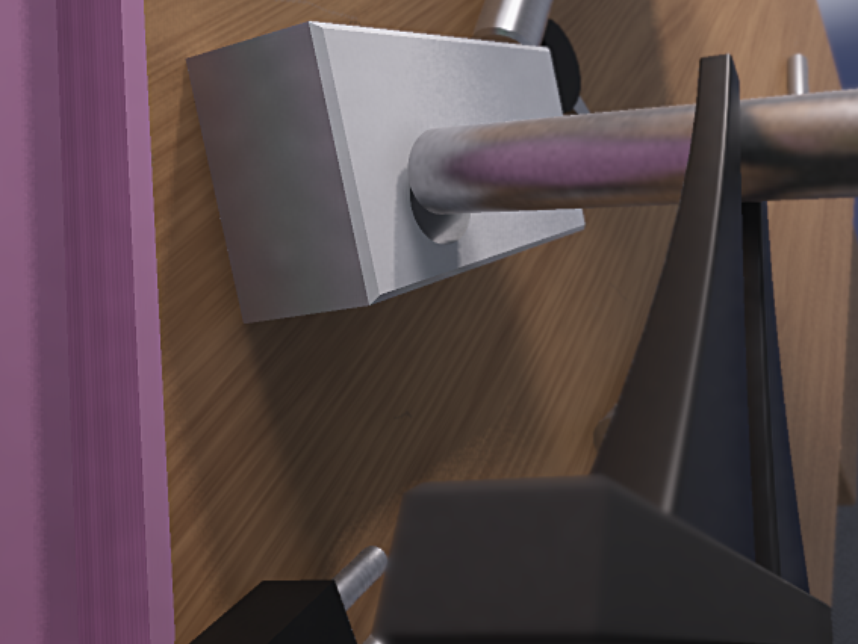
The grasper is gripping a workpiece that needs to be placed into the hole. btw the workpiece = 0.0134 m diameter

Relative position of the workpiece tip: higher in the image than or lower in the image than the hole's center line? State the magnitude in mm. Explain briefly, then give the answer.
Tip at (441, 170), hole at (442, 201)
Gap along the axis ≈ 2.3 mm
Pushed straight in, it lands at (428, 173)
Its miss has a component of 29.8 px up in the image
Scale that way ≈ 6.41 px/mm
Offset = 29.8 / 6.41 = 4.6 mm
Final answer: 4.6 mm higher

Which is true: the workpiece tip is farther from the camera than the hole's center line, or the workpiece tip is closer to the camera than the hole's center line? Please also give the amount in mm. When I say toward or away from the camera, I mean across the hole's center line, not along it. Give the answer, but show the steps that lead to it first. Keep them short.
Tip at (441, 170), hole at (442, 201)
Gap along the axis ≈ 2.3 mm
Pushed straight in, it lands at (428, 173)
Its miss has a component of 7.1 px closer to the camera
Scale that way ≈ 4.41 px/mm
Offset = 7.1 / 4.41 = 1.6 mm
Final answer: 1.6 mm closer
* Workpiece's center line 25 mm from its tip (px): (580, 161)
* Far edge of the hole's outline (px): (469, 194)
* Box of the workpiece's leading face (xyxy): [407, 127, 470, 214]
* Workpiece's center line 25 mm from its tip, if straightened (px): (583, 141)
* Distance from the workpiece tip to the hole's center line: 4.9 mm
